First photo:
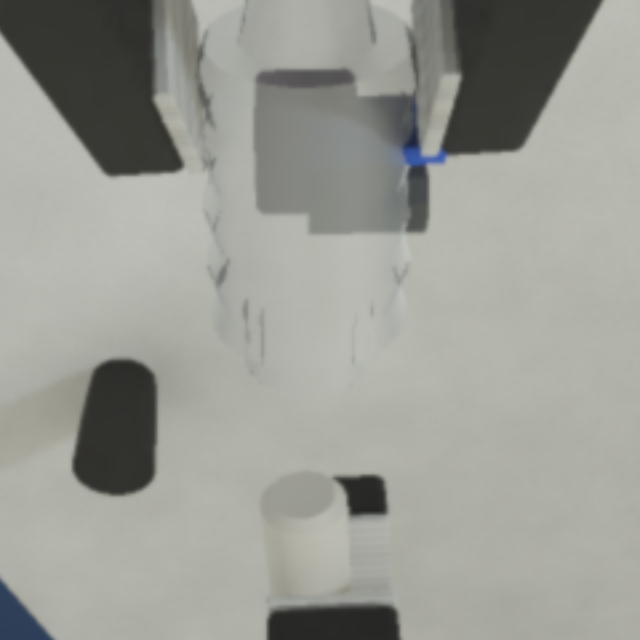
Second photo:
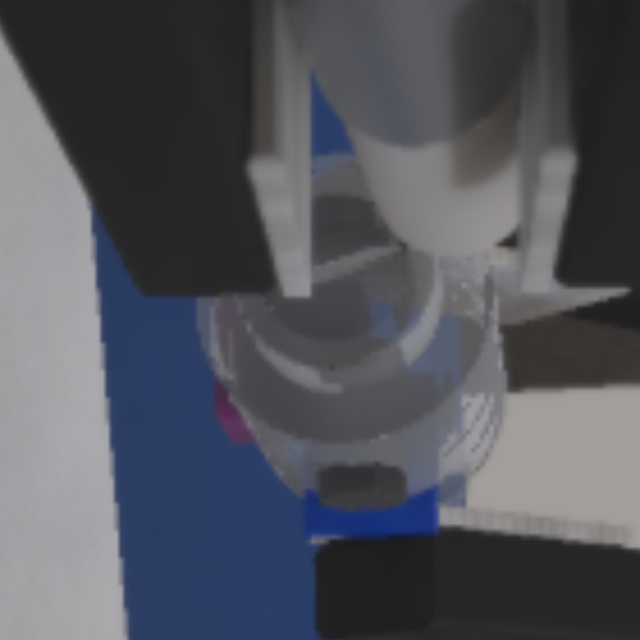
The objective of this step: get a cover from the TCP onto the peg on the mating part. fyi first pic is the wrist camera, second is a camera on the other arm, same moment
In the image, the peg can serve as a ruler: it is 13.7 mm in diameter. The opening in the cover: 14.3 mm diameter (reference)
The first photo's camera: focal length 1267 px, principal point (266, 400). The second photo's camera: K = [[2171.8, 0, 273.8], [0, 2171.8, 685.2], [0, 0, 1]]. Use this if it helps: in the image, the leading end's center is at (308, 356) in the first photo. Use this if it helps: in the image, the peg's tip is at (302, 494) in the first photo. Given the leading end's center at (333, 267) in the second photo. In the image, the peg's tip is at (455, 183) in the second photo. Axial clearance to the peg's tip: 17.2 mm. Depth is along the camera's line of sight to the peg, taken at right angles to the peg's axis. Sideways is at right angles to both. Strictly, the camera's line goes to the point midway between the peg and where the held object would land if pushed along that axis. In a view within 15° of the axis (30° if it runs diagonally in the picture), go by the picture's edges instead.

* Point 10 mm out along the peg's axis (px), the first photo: (299, 449)
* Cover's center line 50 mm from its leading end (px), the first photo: (307, 52)
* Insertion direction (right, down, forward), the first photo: [0.07, 0.74, 0.67]
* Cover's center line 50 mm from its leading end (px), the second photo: (380, 402)
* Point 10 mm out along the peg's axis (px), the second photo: (465, 217)
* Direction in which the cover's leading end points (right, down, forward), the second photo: [-0.14, -0.12, -0.98]
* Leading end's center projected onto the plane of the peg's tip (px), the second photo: (305, 214)
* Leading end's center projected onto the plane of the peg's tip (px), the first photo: (313, 436)
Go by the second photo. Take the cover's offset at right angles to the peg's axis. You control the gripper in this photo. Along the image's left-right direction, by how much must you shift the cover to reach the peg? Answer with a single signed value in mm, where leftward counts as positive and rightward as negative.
-13 mm
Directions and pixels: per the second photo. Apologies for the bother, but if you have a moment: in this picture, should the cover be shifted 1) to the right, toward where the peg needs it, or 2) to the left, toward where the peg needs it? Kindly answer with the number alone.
1
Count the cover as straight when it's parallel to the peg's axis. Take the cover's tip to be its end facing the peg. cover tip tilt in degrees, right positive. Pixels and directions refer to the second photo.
3
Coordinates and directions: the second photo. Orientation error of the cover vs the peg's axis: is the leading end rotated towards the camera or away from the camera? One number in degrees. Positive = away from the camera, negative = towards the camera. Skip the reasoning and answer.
+2
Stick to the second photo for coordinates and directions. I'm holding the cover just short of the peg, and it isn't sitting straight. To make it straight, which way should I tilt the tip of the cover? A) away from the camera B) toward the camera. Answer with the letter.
B
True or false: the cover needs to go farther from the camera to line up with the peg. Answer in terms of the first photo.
False
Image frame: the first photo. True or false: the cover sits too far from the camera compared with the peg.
True
